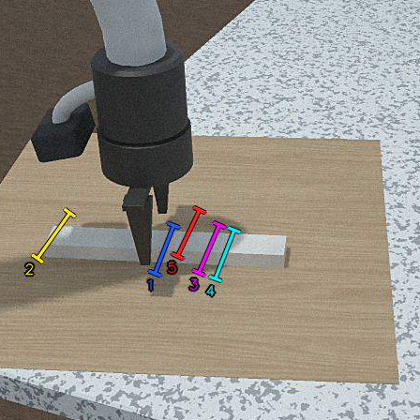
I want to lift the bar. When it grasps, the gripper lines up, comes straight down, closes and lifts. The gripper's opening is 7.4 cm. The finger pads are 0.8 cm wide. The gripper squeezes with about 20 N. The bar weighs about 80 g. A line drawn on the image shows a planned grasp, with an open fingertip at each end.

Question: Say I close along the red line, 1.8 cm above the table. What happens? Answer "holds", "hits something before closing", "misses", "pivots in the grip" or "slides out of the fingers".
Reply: misses
